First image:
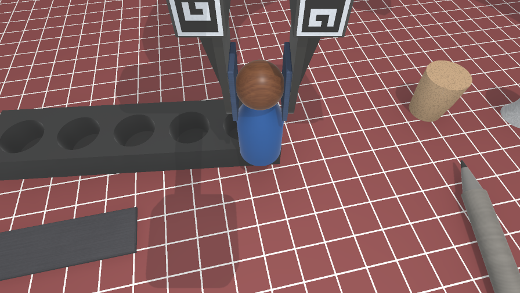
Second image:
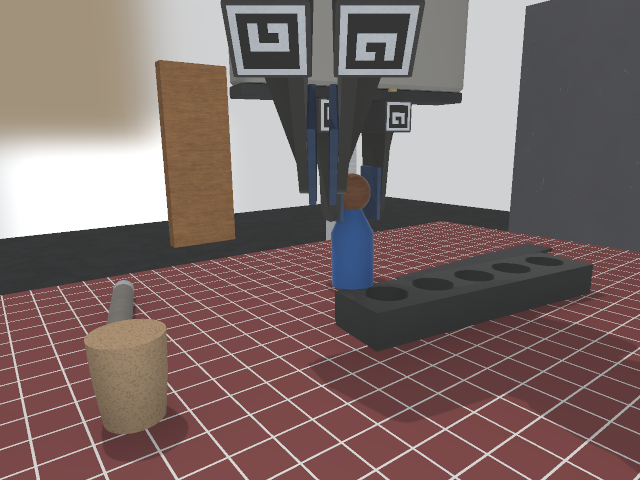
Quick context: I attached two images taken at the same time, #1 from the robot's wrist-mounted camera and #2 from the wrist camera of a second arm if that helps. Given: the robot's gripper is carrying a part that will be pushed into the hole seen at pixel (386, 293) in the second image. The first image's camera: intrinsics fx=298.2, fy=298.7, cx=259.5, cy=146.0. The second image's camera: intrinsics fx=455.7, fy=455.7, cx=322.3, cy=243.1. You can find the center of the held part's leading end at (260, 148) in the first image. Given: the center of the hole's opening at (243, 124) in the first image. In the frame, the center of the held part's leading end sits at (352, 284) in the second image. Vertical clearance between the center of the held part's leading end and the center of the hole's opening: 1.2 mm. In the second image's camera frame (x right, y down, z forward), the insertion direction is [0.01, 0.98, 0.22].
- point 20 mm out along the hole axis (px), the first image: (241, 103)
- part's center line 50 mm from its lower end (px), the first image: (260, 93)
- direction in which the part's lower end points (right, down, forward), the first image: [0.00, 0.52, 0.85]
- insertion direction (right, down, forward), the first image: [0.00, 0.56, 0.83]
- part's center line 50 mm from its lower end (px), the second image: (351, 201)
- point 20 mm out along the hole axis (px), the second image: (387, 259)
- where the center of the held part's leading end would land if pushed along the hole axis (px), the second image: (352, 286)
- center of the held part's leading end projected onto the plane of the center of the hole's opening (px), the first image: (260, 149)
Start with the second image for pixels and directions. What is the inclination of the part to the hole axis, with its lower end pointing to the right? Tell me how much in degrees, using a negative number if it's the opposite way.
1
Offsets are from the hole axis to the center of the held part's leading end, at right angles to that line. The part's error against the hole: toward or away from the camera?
Away
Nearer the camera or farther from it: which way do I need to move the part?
Nearer the camera.
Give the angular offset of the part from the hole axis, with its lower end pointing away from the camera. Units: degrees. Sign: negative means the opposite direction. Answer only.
-3
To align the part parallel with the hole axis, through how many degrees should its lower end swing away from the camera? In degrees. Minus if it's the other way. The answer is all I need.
3
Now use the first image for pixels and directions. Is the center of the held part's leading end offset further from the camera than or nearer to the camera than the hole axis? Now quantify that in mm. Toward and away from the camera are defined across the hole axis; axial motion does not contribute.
nearer, 20.5 mm
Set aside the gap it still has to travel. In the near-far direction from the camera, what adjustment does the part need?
Move it farther from the camera.
